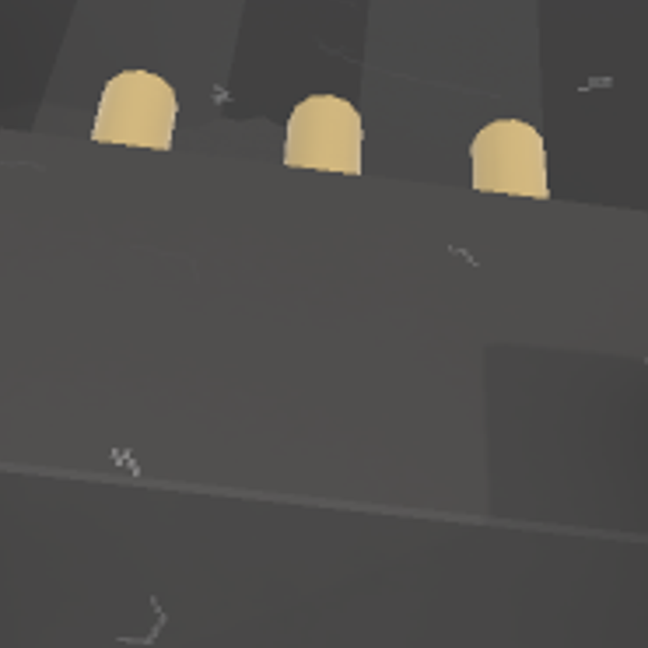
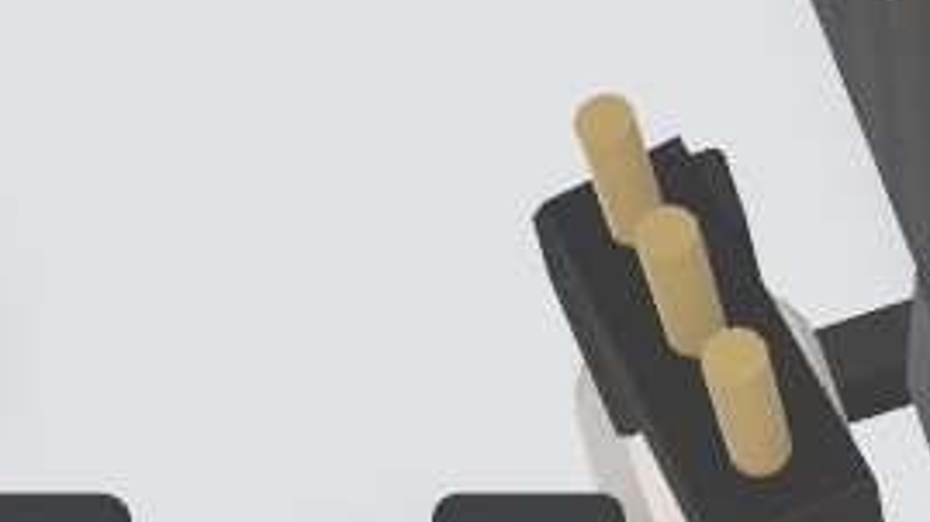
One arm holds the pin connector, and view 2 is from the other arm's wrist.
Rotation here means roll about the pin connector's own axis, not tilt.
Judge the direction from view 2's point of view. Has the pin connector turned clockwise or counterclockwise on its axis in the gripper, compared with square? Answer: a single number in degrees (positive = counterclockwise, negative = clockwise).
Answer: 8.8
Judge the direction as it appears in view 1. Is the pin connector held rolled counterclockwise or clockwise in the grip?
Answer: clockwise
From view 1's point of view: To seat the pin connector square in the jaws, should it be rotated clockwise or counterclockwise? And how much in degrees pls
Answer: 8.8 degrees counterclockwise
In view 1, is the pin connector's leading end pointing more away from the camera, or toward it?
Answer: away
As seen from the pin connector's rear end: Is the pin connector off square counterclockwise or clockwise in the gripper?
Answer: clockwise
